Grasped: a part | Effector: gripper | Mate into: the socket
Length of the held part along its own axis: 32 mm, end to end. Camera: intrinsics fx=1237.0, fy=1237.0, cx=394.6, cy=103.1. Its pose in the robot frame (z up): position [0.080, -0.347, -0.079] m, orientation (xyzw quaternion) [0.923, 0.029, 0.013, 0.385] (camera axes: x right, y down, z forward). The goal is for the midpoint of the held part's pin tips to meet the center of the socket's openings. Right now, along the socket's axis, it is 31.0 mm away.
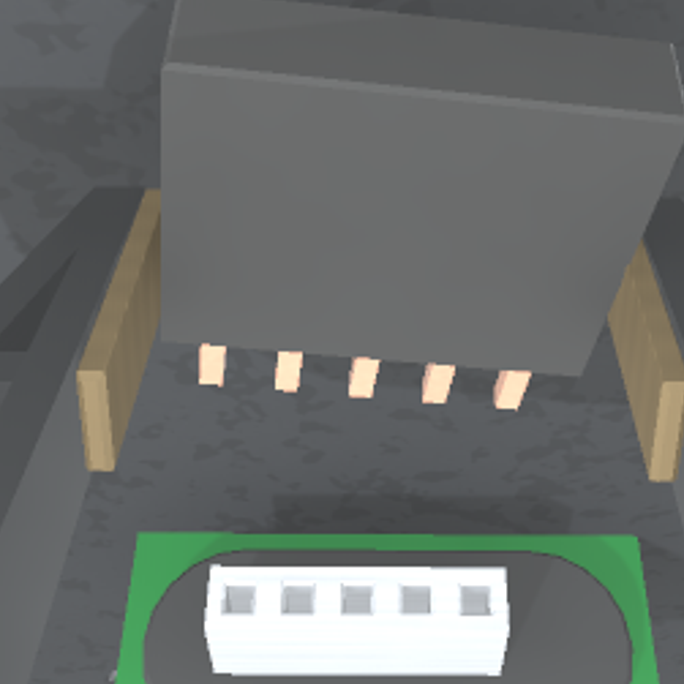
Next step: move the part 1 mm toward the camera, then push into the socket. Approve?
No. Tilt the part's back end 7° left, pivoting on its leading end. Then make that move, and guide it straight in.

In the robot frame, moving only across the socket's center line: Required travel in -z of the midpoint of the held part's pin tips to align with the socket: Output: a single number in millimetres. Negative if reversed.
-1

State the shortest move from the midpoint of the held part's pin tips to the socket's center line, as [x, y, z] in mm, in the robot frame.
[-0.3, 0.0, 1.5]

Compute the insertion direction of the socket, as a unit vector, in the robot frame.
[0.04, -1.00, 0.00]

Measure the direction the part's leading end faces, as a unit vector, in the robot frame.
[-0.07, -1.00, 0.00]

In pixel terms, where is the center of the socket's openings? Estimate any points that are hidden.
(357, 597)

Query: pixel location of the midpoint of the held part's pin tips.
(360, 386)

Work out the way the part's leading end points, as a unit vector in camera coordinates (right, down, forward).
[-0.13, 0.70, 0.70]

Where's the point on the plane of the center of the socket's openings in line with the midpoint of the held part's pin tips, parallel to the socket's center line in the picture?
(361, 580)

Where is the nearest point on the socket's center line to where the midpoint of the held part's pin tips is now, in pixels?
(355, 405)

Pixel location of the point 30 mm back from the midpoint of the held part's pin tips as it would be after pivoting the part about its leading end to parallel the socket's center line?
(358, 71)
